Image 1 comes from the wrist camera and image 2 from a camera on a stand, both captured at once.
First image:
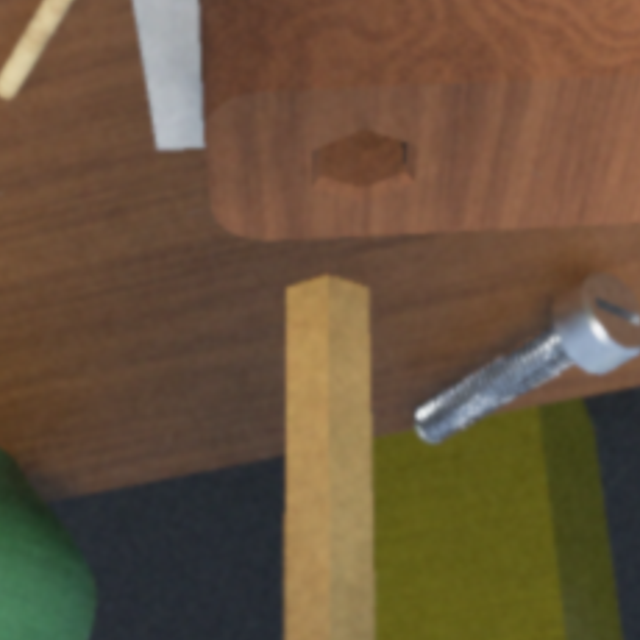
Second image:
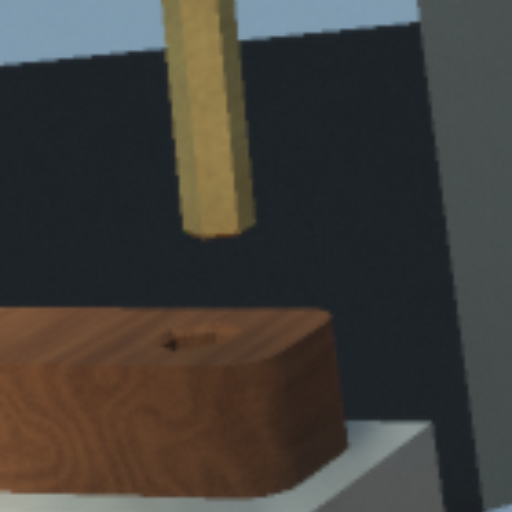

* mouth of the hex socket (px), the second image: (195, 336)
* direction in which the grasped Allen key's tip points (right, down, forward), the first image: [-0.01, -0.93, 0.38]
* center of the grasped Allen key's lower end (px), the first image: (327, 295)

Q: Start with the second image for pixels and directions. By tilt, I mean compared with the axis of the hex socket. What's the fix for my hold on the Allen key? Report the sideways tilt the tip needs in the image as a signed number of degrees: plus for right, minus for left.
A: 3°
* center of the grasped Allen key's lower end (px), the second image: (219, 230)
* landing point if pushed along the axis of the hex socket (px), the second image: (234, 331)
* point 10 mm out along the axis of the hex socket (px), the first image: (371, 262)
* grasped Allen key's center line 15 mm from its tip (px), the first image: (328, 449)
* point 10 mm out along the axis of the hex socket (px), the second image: (183, 251)
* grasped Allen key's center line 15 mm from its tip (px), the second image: (207, 101)
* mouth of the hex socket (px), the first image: (363, 167)
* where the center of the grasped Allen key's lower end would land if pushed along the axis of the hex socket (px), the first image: (320, 182)
